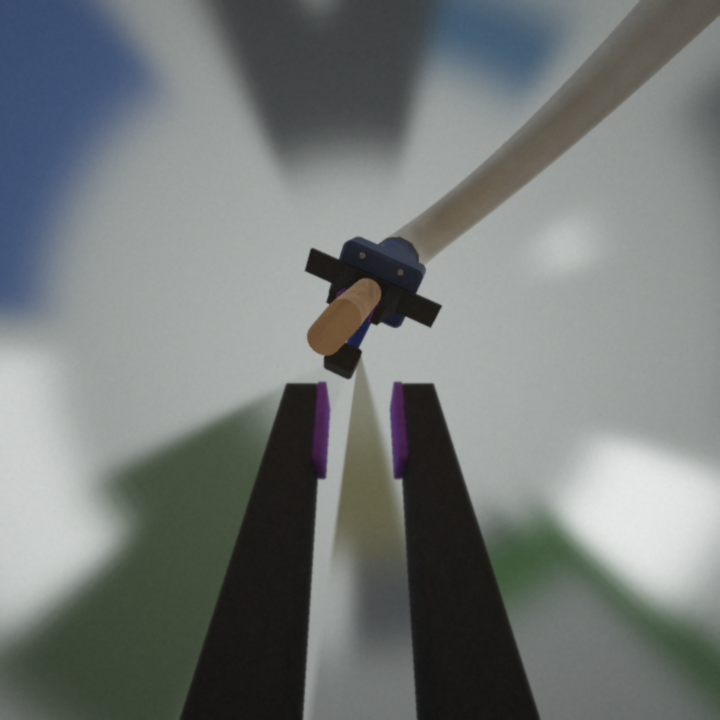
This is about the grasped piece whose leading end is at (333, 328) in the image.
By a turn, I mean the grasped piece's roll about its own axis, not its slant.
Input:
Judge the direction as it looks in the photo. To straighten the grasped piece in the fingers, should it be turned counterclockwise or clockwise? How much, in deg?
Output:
Counterclockwise, 20 degrees
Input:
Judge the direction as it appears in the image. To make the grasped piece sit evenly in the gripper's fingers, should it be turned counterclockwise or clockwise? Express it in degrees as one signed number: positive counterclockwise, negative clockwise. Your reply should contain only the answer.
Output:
20
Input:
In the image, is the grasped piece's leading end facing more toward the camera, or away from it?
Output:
Toward
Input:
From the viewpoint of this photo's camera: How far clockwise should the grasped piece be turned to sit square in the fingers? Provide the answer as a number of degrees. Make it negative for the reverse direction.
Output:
-20
